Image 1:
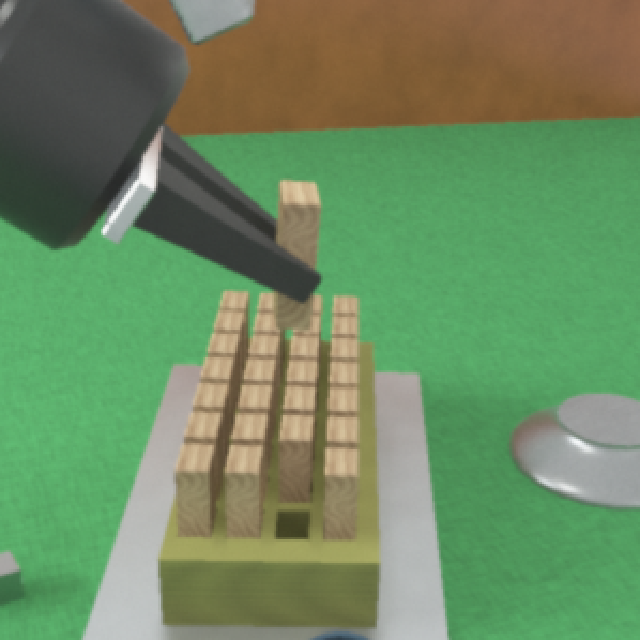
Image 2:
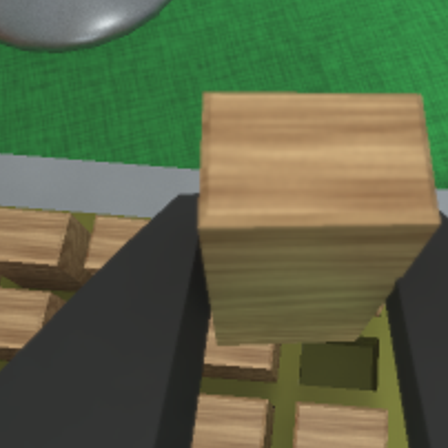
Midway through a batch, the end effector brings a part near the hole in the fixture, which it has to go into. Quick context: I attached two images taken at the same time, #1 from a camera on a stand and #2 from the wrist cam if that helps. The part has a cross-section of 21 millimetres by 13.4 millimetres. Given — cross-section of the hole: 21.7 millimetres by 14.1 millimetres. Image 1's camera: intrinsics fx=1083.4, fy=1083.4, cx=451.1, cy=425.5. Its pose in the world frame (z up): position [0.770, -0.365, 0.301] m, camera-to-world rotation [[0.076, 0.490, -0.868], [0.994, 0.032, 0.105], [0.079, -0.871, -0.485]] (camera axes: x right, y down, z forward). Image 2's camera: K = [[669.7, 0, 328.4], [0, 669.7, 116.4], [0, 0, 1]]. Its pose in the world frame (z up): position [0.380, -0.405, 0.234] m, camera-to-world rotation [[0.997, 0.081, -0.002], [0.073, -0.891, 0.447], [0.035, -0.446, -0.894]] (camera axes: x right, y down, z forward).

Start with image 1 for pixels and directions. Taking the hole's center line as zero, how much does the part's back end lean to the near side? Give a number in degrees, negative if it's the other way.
+4.4
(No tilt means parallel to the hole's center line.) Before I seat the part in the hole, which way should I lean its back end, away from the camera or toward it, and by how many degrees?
Away from the camera, by 4.4 degrees.
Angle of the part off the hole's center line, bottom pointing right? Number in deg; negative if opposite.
-3.2
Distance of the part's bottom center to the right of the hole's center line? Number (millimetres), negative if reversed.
-2
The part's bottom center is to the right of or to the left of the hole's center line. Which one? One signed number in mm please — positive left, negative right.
+2
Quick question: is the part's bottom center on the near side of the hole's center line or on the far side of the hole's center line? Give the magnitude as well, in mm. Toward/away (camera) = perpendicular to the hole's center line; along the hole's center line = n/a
13 mm to the far side
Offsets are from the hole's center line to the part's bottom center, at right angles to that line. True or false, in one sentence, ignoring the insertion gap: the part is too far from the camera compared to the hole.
True, it is too far from the camera.
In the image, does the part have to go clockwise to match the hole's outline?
Yes.
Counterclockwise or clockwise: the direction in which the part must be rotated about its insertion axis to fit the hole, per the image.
clockwise
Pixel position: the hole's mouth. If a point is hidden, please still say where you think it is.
(293, 524)
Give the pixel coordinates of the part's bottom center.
(291, 317)
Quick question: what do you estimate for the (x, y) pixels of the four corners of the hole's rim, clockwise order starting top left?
(277, 510), (310, 510), (308, 539), (274, 539)
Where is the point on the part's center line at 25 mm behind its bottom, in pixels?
(295, 259)
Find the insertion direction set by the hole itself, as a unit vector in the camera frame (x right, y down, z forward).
[-0.08, 0.87, 0.48]
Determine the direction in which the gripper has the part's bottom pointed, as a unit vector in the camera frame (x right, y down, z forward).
[-0.14, 0.83, 0.54]
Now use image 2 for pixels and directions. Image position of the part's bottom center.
(285, 300)
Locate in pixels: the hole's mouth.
(339, 360)
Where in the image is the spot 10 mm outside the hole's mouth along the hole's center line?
(341, 356)
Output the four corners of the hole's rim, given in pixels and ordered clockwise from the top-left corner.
(303, 331), (379, 337), (377, 391), (298, 384)
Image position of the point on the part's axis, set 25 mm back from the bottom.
(297, 249)
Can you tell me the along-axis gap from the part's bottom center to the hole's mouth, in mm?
89
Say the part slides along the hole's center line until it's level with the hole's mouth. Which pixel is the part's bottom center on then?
(293, 365)
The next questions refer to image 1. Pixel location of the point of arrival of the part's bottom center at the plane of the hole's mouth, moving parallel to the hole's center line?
(289, 507)
